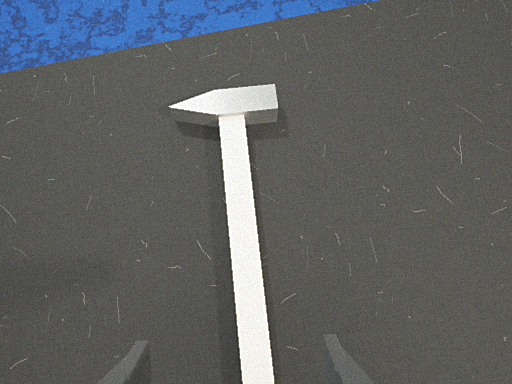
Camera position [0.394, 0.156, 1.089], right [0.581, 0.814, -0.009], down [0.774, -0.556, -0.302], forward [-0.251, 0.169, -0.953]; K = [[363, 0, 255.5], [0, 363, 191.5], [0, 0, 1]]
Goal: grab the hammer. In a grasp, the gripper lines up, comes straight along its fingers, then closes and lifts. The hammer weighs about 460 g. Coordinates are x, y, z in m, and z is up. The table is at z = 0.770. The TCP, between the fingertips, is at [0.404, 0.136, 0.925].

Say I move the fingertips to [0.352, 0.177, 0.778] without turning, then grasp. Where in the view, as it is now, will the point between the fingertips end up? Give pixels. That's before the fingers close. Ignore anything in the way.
[250, 250]

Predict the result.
It swings in the fingers, since they grip too far from its center of mass.

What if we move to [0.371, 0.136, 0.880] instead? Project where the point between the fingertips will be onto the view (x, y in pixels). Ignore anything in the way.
[207, 293]

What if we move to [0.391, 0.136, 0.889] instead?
[226, 326]

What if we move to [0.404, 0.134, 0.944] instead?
[228, 369]

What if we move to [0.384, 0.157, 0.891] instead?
[250, 289]
